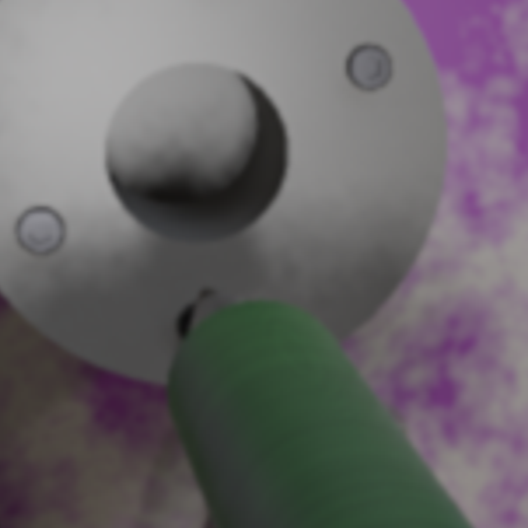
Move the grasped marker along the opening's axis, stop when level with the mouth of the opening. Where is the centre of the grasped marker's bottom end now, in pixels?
(193, 269)
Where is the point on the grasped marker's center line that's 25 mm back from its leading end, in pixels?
(241, 358)
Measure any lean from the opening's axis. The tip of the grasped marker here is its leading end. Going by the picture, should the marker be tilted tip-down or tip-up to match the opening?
tip-down
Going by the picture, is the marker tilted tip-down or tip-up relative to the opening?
tip-up
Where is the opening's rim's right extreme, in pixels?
(289, 150)
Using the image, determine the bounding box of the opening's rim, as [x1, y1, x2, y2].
[104, 62, 288, 242]
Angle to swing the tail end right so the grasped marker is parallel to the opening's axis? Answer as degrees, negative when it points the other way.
-3
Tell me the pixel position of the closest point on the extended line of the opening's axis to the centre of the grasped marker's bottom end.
(211, 170)
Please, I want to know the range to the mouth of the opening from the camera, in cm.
23.4 cm
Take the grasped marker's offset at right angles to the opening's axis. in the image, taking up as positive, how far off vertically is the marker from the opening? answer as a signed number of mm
-13.8 mm
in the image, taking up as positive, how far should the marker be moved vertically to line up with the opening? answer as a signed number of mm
+13.8 mm
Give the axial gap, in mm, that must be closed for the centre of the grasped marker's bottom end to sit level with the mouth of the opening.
Hard to tell from nearly end-on: probably 5 to 30 mm. A side view would help.
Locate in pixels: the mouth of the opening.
(198, 153)
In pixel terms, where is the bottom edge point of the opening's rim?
(200, 242)
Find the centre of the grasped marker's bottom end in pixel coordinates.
(206, 295)
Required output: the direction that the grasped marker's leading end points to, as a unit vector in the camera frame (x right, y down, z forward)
[-0.32, -0.20, 0.92]
